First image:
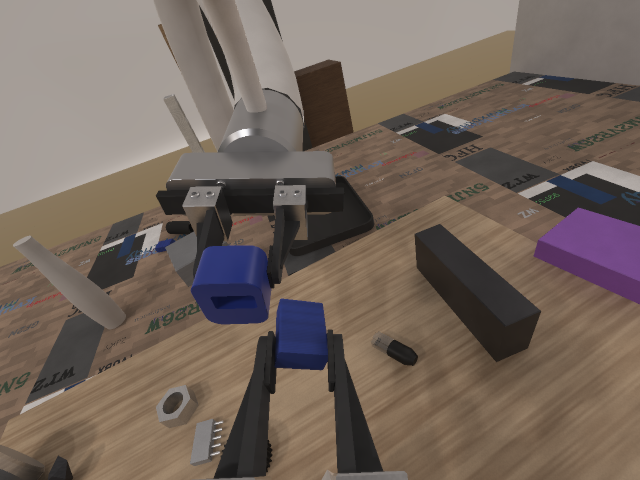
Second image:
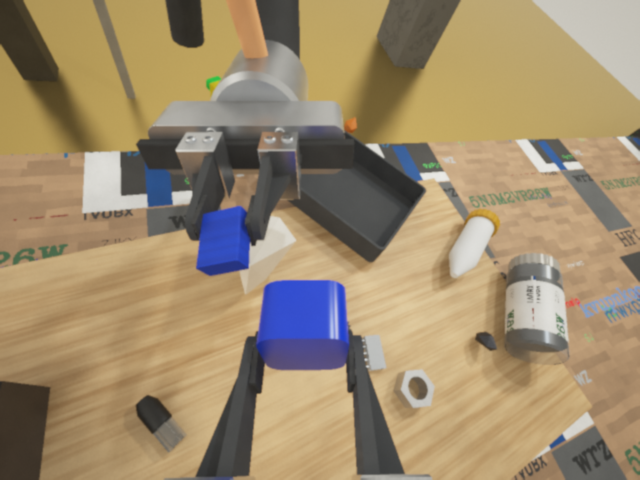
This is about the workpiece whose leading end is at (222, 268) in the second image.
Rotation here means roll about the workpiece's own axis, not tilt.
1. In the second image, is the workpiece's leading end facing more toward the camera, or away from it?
Toward
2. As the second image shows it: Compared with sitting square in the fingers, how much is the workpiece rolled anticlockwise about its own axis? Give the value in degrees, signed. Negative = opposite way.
+16
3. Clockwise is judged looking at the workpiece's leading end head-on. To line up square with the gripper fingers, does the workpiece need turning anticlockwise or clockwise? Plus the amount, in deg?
Clockwise, 16°
